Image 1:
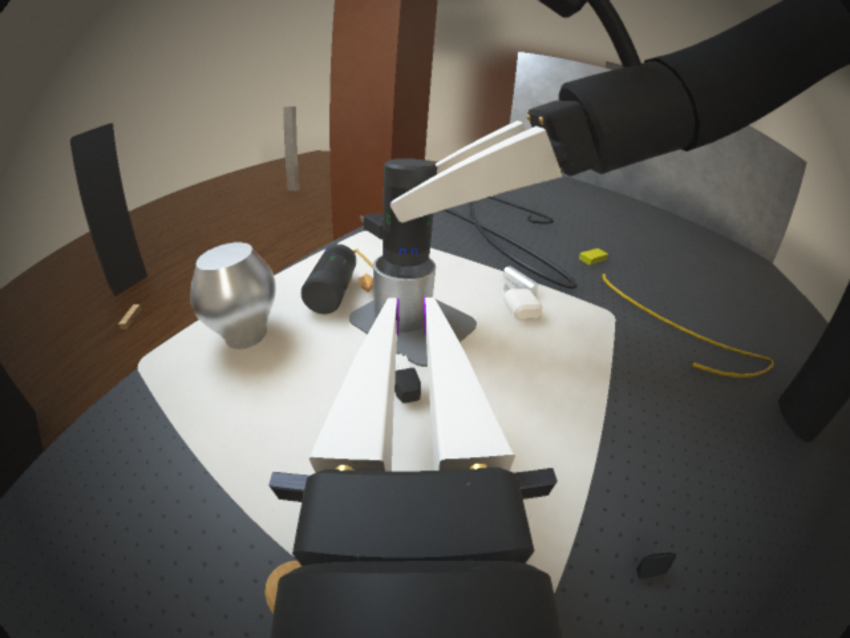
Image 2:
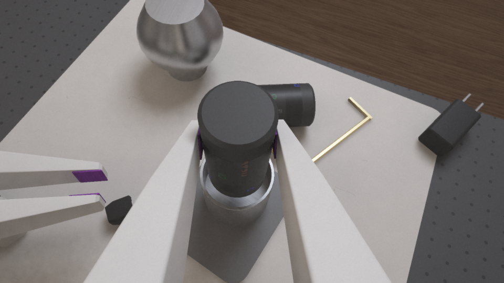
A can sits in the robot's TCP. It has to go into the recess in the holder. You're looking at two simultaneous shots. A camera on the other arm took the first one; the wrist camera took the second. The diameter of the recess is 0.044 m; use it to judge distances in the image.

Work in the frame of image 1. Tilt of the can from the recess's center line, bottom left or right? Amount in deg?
0°
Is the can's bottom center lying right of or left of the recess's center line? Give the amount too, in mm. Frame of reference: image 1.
0.8 mm right
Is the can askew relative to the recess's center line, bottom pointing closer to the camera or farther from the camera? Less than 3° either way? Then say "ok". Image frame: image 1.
ok
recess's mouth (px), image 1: [404, 263]
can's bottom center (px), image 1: [406, 256]
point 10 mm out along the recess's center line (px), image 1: [405, 252]
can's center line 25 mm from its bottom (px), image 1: [407, 225]
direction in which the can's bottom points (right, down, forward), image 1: [-0.07, 0.80, 0.60]
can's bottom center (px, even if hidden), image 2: [237, 170]
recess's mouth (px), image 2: [237, 173]
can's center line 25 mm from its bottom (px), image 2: [237, 154]
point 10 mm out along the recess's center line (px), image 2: [237, 167]
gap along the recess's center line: 6.1 mm
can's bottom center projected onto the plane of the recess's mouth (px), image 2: [237, 174]
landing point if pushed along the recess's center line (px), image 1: [405, 264]
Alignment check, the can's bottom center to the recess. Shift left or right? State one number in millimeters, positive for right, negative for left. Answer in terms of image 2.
0.0
